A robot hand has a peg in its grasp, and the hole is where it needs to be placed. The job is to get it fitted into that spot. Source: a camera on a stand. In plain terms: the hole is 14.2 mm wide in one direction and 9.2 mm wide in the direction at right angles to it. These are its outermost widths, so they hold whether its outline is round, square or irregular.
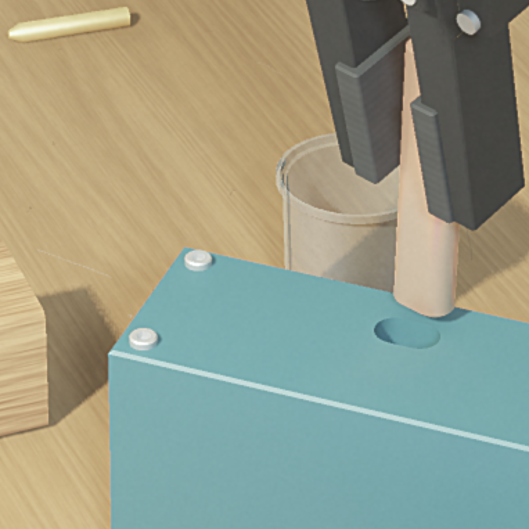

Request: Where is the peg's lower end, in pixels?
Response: (424, 303)
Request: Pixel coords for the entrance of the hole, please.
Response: (407, 333)
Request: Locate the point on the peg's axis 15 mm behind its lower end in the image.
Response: (427, 243)
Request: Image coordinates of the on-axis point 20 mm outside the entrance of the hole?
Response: (411, 253)
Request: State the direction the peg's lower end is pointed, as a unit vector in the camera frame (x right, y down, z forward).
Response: [-0.04, 0.85, 0.53]
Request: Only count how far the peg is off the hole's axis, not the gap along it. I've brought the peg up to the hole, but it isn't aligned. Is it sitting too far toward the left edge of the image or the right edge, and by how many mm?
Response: The right edge, 3.2 mm
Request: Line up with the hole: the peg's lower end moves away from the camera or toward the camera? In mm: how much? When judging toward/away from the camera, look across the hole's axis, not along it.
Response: 8.1 mm toward
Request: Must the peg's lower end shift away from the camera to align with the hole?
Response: no
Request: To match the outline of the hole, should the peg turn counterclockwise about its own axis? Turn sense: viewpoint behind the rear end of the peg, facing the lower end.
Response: yes
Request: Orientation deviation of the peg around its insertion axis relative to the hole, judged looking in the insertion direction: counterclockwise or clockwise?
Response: clockwise
